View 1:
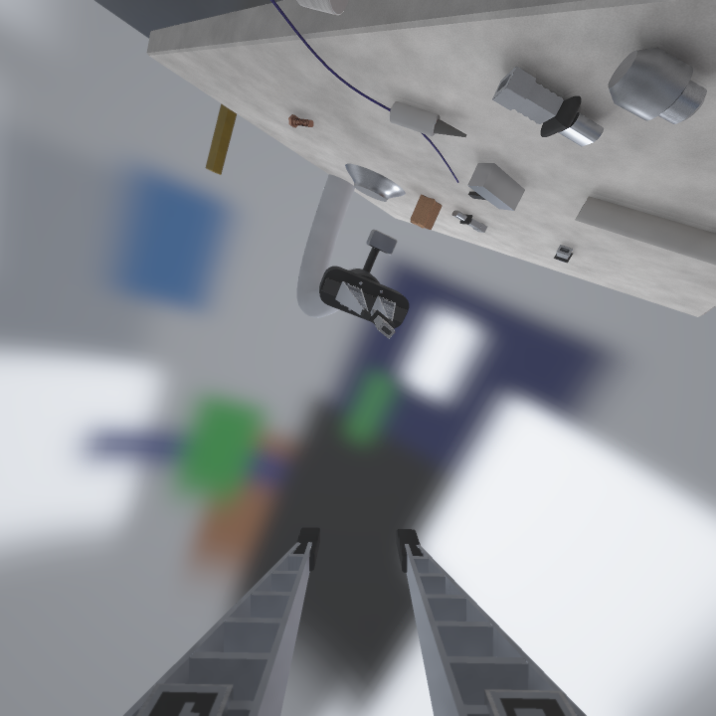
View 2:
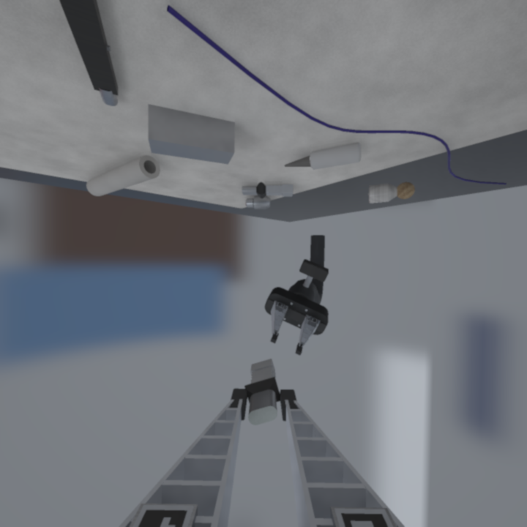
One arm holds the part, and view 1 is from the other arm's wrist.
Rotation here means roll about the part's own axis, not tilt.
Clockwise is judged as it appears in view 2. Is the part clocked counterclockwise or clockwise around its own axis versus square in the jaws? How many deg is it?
counterclockwise, 17 degrees
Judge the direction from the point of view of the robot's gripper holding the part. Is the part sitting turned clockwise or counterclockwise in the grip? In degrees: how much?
counterclockwise, 17 degrees
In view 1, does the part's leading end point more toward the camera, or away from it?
toward
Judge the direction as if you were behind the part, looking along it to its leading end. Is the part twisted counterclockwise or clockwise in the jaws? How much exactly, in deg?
counterclockwise, 17 degrees
